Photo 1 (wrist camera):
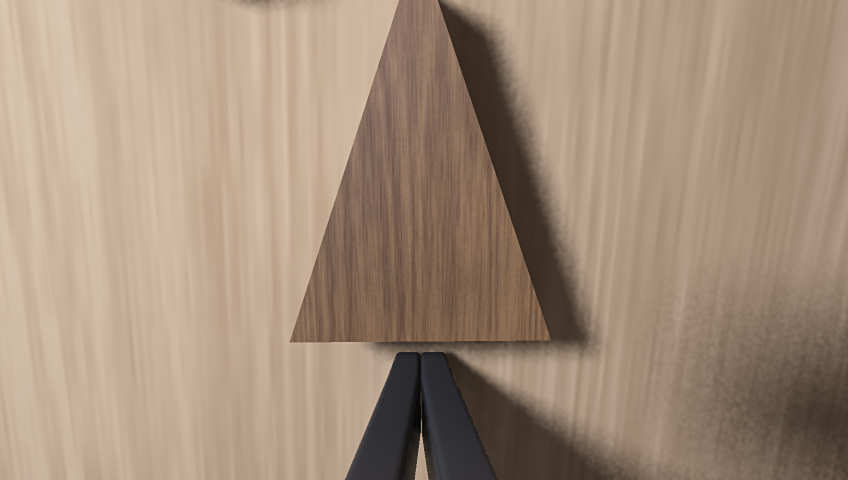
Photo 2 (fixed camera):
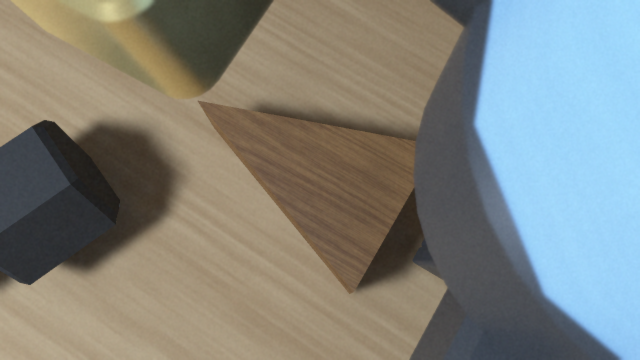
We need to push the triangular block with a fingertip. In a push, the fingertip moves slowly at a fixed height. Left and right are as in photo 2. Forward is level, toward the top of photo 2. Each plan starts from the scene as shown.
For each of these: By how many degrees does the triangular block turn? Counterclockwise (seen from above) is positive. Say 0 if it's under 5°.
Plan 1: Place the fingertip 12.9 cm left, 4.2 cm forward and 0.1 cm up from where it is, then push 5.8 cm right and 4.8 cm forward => -45
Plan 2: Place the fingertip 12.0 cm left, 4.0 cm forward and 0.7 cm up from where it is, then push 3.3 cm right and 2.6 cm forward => -27
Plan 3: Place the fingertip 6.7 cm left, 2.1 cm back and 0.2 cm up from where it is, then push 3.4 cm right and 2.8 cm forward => 35
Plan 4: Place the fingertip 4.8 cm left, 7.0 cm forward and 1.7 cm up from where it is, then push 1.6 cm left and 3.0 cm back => 20
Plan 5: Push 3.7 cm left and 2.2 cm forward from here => 0
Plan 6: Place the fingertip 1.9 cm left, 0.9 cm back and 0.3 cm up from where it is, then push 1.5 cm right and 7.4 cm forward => 16
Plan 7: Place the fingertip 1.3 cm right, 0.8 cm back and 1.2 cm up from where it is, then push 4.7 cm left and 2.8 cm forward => 0
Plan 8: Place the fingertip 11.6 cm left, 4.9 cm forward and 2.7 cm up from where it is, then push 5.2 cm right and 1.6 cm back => -22
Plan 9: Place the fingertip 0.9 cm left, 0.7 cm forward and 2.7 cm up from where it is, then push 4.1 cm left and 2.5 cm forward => 0
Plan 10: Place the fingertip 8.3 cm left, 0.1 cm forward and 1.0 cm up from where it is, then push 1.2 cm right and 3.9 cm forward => -27
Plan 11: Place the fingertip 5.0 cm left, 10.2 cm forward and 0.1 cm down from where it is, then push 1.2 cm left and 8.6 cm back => 31
